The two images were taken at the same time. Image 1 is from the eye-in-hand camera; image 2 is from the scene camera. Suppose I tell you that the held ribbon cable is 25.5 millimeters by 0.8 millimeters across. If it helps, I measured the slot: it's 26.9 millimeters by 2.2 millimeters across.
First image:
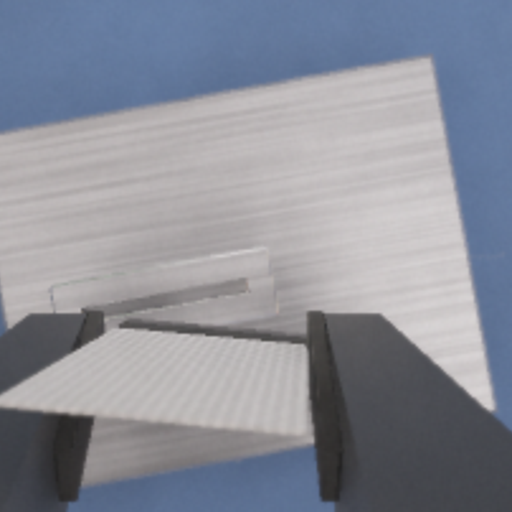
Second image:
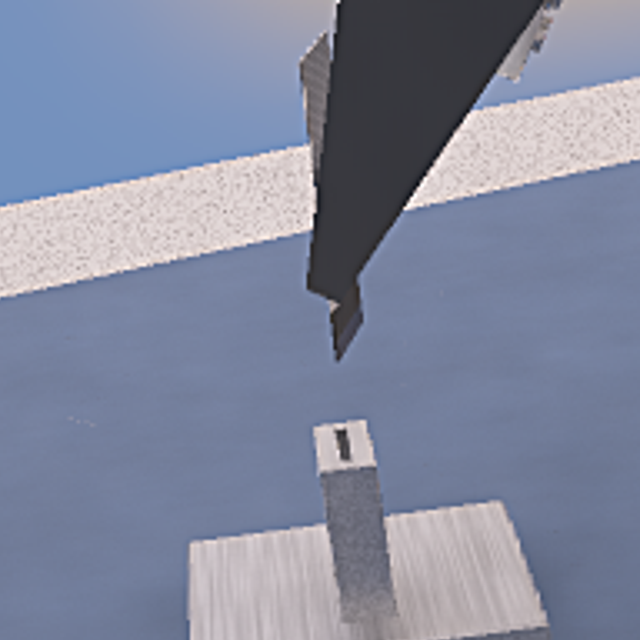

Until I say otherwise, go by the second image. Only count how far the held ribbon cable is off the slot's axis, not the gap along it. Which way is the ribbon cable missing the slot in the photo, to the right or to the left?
It's missing it to the right.
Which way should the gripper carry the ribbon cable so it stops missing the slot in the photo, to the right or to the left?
It should carry it to the left.
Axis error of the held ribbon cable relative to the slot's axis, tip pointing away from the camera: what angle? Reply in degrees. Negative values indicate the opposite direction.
5
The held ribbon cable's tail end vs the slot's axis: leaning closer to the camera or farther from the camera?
closer
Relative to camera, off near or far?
Far
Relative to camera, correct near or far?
Near
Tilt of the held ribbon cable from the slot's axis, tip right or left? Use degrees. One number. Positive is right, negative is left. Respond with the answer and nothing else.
-1
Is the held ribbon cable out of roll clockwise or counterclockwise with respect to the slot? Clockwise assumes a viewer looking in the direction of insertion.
clockwise
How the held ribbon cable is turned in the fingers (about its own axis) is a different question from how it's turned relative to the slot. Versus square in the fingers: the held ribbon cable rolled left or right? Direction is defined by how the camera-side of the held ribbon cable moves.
left
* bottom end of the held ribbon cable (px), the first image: (218, 328)
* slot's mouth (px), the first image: (164, 300)
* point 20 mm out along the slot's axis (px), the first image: (153, 309)
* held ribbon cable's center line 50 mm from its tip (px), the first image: (164, 397)
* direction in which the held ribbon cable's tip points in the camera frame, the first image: [0.08, -0.02, 1.00]
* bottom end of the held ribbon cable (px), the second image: (349, 341)
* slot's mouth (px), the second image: (343, 444)
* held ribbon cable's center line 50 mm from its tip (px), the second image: (318, 91)
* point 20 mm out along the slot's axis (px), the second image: (329, 346)
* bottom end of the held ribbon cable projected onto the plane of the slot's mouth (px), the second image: (362, 431)
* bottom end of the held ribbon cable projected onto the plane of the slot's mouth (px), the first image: (221, 317)
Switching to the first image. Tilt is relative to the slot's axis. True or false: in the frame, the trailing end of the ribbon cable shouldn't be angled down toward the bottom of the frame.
True
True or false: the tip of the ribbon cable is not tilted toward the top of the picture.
False
